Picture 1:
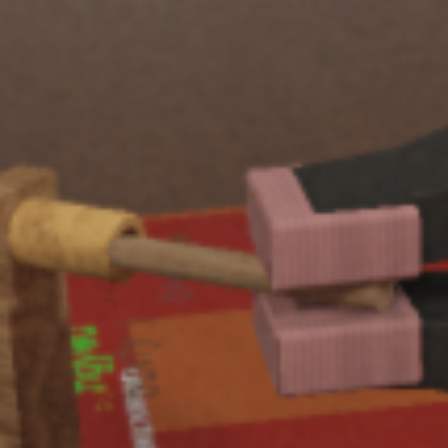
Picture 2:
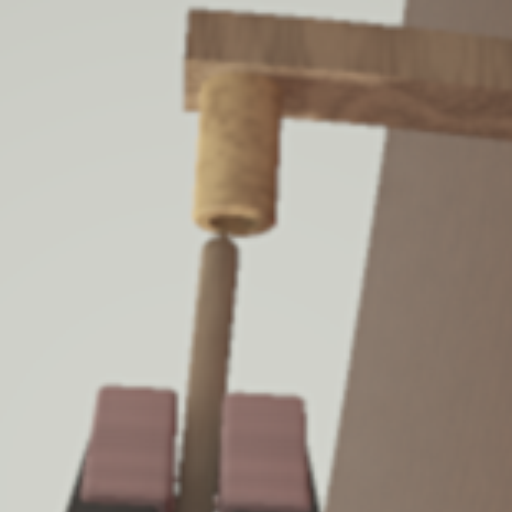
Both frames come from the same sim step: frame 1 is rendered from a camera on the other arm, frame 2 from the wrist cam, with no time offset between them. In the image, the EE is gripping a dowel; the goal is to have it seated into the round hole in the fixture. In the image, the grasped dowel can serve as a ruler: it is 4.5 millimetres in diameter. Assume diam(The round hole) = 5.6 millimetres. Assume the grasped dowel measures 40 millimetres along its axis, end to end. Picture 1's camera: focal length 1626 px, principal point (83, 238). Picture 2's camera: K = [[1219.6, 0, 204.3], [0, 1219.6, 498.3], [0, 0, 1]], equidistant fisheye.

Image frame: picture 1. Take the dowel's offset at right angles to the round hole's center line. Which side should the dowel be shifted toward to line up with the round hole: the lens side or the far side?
the far side
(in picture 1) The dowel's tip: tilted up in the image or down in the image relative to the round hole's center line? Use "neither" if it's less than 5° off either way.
neither
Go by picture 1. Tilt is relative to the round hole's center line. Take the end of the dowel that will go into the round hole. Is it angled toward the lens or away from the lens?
Away from the lens
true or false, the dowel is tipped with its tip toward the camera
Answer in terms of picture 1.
false
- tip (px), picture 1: (111, 250)
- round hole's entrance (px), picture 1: (128, 248)
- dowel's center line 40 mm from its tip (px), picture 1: (383, 292)
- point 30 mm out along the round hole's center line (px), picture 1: (327, 283)
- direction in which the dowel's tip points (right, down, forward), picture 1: [-0.79, -0.12, 0.61]
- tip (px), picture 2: (222, 236)
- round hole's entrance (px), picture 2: (234, 223)
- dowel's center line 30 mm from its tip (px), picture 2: (196, 497)
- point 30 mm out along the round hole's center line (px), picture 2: (218, 491)
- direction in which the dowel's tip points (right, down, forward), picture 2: [0.10, -0.99, 0.11]
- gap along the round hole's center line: 0 mm
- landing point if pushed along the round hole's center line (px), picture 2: (222, 235)
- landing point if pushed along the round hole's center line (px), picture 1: (110, 250)
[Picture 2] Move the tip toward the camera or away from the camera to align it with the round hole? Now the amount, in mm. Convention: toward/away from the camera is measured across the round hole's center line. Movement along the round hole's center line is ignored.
toward, 4 mm
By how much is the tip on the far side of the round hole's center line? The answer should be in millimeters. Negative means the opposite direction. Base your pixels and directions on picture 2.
4
